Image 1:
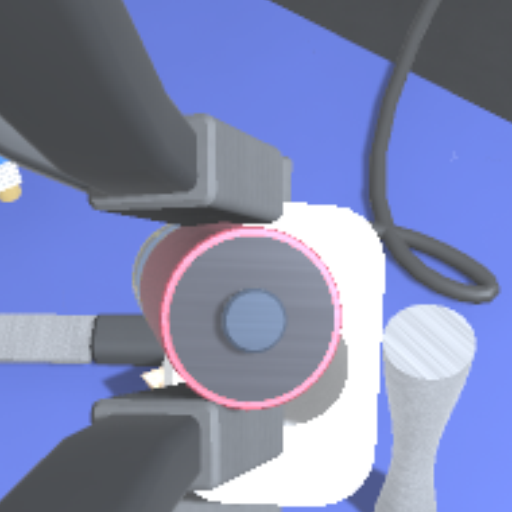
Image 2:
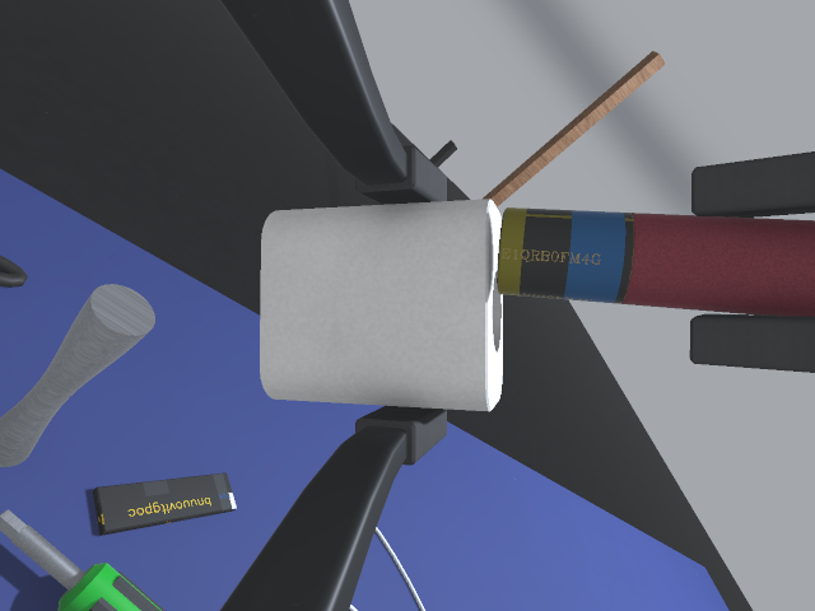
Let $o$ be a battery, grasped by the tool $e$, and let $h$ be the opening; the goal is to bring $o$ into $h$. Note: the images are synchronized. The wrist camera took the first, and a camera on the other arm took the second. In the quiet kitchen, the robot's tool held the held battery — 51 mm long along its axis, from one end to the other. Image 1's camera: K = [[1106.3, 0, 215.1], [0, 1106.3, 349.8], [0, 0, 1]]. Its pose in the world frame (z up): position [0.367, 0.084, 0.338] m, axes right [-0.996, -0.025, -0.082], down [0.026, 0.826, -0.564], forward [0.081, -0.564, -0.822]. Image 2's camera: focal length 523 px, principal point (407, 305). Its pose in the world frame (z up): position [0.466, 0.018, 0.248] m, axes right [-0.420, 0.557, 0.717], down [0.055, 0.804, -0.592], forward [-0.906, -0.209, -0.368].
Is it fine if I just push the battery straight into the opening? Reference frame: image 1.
No. Tilt the battery's rear end 2.5° left and 5.0° up in the image, pivoting on its tip. Move the battery 12.2 mm right and 10.5 mm down in the image. Then push it straight in.

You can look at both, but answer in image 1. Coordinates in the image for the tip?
(191, 278)

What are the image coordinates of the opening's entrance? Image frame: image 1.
(288, 363)

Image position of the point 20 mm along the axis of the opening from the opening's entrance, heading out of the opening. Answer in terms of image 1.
(314, 373)

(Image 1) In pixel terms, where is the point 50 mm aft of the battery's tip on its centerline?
(252, 319)

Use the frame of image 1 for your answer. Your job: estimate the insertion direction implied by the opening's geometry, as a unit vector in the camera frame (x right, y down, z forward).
[-0.07, -0.04, 1.00]

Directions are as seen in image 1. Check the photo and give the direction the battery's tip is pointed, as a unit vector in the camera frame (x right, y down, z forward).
[-0.12, -0.13, 0.99]

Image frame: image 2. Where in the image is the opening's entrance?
(497, 311)

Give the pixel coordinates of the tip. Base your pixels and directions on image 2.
(501, 251)

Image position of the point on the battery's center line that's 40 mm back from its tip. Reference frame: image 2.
(773, 267)

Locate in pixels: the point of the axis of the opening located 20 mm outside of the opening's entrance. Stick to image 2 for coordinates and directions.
(609, 311)

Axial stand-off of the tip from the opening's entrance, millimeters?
2.0 mm

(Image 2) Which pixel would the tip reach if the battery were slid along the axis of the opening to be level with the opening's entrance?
(489, 251)

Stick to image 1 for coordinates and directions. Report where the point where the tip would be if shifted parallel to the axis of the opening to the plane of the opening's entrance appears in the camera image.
(190, 278)

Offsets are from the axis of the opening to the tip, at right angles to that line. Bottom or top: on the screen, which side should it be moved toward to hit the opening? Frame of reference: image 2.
bottom

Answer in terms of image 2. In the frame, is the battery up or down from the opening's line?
It's up from the line in the frame.
